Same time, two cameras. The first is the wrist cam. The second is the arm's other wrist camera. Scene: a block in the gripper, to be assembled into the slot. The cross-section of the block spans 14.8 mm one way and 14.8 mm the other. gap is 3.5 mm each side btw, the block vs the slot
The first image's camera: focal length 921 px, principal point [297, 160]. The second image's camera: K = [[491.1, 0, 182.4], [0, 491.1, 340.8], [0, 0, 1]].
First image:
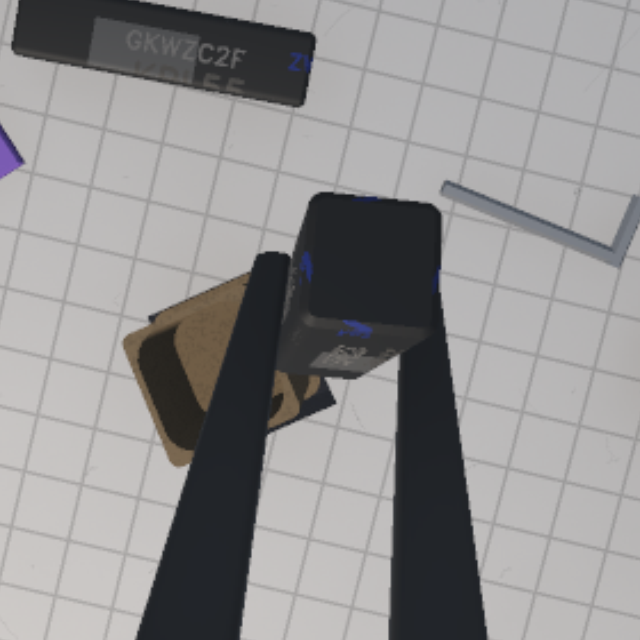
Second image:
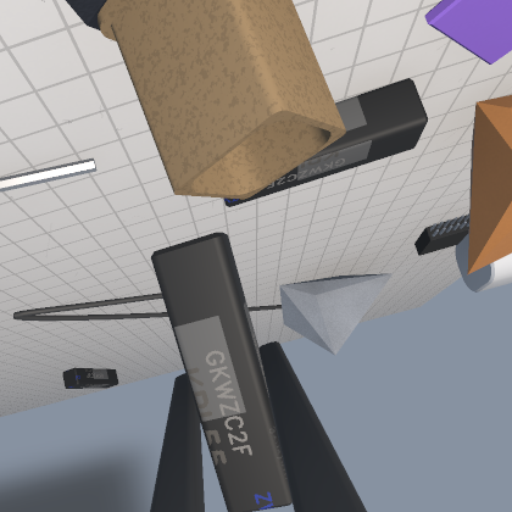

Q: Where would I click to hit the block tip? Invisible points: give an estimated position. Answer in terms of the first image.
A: [320, 331]

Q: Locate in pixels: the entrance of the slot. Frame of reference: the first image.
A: [210, 375]

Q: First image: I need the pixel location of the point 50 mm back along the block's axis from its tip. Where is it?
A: [363, 275]

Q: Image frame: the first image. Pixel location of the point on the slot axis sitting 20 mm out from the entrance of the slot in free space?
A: [189, 393]

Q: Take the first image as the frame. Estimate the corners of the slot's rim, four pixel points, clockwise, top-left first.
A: [128, 341], [243, 290], [293, 409], [177, 461]

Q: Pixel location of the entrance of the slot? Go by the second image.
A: [260, 162]

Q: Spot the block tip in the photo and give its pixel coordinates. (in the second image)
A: [189, 241]

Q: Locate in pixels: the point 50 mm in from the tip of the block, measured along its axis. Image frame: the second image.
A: [253, 462]

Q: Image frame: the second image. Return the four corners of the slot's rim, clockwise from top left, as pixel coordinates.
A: [179, 191], [278, 114], [340, 134], [248, 196]

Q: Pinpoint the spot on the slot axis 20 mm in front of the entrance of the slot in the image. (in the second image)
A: [301, 266]

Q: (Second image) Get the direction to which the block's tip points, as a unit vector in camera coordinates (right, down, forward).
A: [-0.28, -0.95, -0.16]

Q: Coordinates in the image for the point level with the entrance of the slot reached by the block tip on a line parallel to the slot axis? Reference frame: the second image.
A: [180, 218]

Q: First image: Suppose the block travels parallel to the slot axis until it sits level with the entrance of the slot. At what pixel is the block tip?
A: [321, 328]

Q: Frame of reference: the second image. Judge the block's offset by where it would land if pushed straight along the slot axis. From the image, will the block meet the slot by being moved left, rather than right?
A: No

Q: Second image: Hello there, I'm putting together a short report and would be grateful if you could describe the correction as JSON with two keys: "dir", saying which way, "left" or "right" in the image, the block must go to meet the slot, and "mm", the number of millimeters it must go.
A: {"dir": "right", "mm": 18}

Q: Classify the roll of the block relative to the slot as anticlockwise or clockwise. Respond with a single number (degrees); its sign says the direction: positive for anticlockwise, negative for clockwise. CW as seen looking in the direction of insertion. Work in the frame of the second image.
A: -29.1

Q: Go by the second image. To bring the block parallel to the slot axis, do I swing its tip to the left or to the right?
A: left

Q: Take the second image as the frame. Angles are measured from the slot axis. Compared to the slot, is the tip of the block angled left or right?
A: Right.

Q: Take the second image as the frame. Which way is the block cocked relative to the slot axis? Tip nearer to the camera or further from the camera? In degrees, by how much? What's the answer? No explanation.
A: nearer, 13.2°

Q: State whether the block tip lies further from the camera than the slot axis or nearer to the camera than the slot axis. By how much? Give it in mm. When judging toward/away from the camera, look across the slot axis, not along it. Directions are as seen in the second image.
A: further, 11 mm

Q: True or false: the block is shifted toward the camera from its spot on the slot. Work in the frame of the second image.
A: False

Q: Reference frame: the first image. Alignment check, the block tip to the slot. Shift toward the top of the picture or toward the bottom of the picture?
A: down
